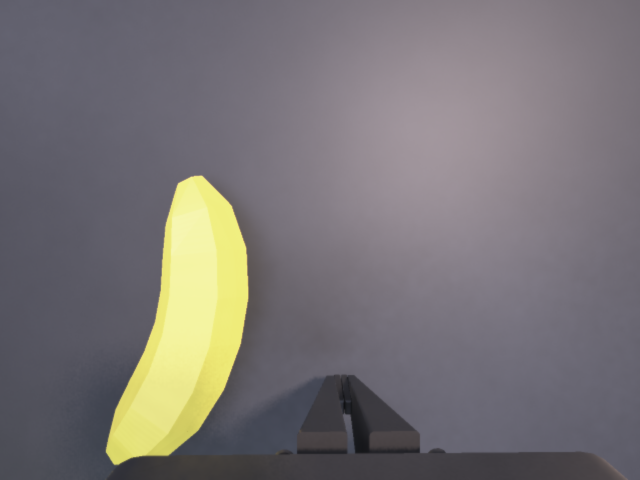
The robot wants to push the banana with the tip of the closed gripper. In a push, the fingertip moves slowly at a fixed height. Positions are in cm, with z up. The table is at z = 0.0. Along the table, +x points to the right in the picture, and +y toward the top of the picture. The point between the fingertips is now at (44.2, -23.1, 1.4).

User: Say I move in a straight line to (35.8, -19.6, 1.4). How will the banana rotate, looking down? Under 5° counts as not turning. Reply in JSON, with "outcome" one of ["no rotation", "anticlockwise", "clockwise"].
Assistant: {"outcome": "anticlockwise"}
